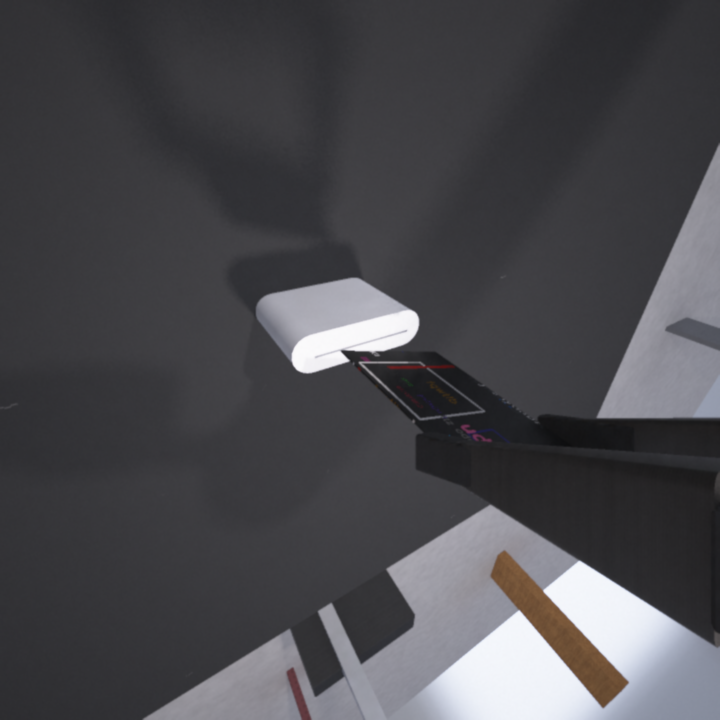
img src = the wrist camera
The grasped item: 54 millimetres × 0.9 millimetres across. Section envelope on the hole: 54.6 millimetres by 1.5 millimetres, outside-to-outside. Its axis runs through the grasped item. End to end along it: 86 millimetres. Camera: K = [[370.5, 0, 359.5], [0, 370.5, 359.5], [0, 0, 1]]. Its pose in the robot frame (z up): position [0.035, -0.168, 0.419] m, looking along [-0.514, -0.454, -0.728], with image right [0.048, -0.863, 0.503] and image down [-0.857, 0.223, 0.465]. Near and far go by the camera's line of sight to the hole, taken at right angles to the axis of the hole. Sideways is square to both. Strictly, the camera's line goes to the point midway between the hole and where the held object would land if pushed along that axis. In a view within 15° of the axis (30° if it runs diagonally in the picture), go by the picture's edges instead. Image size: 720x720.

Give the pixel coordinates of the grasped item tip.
(392, 351)
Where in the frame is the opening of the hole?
(363, 343)
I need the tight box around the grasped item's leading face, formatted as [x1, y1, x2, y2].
[342, 349, 433, 353]
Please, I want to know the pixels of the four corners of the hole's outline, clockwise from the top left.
(315, 355), (406, 329), (405, 332), (315, 358)
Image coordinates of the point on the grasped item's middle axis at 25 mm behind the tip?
(427, 380)
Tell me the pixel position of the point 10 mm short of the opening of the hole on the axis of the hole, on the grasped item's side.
(374, 352)
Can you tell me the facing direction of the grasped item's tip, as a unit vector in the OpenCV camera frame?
[-0.50, -0.47, 0.73]
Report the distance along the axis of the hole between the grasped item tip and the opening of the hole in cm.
2.55 cm
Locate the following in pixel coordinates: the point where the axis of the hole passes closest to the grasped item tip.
(392, 367)
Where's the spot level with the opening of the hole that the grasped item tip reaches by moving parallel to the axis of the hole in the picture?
(362, 328)
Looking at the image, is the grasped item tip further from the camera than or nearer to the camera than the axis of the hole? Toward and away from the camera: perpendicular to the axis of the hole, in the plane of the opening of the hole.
Nearer
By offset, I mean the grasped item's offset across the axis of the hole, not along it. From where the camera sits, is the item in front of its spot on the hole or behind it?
in front
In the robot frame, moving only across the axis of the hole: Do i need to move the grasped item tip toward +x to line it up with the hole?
No
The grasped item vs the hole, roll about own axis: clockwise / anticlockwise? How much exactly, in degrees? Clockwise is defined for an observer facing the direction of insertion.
18° clockwise
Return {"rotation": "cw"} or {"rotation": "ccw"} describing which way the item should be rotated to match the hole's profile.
{"rotation": "ccw"}
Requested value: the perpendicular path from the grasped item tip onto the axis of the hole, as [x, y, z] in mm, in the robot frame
[-8.5, -1.0, 0.0]
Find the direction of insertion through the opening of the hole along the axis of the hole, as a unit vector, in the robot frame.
[0.00, 0.00, -1.00]
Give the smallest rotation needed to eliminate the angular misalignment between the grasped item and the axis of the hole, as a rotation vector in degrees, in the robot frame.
[0, 0, 0]
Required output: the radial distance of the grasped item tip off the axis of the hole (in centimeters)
0.85
